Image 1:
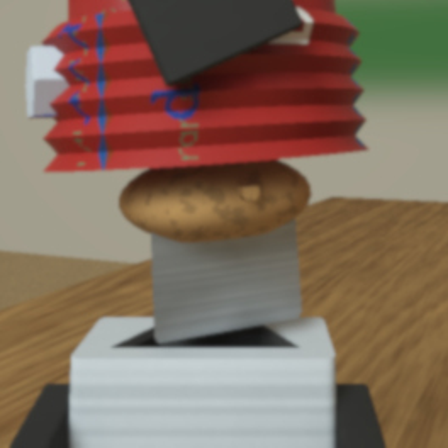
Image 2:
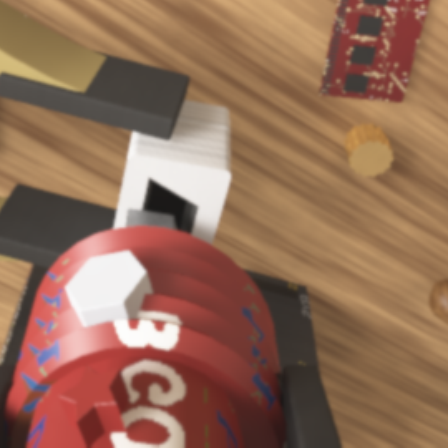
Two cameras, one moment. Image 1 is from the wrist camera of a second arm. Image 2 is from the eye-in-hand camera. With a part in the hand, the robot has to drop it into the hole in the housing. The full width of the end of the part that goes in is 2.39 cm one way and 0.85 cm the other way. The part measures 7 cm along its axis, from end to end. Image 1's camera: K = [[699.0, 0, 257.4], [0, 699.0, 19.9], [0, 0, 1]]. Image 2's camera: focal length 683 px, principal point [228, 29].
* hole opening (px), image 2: [163, 234]
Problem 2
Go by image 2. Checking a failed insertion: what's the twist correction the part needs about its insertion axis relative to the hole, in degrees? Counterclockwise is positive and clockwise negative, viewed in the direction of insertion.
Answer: -23.5°
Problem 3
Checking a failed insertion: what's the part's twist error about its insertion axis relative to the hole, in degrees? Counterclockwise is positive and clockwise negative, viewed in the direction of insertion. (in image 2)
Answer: 23.5°
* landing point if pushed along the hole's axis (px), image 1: [221, 335]
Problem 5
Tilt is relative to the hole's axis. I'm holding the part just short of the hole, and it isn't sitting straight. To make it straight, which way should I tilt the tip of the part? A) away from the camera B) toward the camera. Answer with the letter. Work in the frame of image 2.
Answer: B
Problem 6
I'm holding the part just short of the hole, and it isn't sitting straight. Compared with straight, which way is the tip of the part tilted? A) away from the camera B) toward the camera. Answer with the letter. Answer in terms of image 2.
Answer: A
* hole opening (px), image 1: [207, 335]
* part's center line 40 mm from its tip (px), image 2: [151, 423]
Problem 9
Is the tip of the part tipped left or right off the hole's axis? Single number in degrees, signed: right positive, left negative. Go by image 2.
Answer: -1.7
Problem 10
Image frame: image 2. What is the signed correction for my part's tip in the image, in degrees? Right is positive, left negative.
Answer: 1.7°
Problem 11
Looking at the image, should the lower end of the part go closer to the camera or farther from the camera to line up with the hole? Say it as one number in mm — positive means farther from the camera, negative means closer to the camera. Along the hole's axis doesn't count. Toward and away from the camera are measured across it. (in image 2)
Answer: -2
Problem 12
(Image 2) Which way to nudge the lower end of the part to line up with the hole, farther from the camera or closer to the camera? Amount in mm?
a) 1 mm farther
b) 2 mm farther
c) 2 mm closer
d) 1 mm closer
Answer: c
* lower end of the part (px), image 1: [221, 324]
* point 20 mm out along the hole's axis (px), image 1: [209, 204]
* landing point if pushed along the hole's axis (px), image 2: [162, 241]
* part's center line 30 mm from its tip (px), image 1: [212, 130]
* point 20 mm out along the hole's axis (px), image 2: [156, 311]
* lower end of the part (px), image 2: [161, 247]
